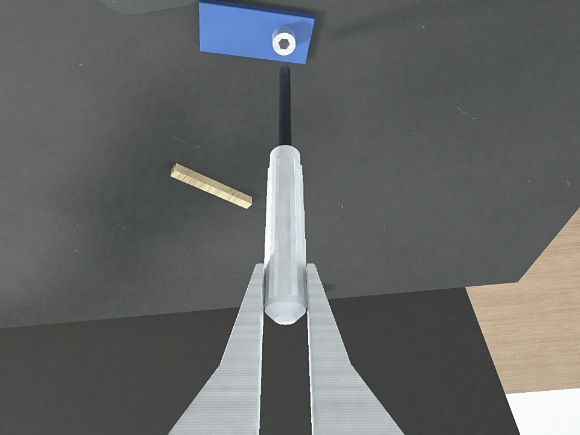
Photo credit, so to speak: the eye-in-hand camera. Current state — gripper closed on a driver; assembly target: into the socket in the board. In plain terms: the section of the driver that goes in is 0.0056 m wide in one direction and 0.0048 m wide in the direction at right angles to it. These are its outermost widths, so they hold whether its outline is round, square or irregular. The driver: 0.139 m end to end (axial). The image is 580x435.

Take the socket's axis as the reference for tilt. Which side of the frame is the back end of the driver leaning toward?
Left
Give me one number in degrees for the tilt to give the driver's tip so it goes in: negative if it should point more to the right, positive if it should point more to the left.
+3°
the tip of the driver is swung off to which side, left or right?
right
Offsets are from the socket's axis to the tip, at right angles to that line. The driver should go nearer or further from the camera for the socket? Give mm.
Nearer, 8.9 mm.
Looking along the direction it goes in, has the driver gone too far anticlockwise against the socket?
Yes
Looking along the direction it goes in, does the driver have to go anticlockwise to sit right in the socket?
No
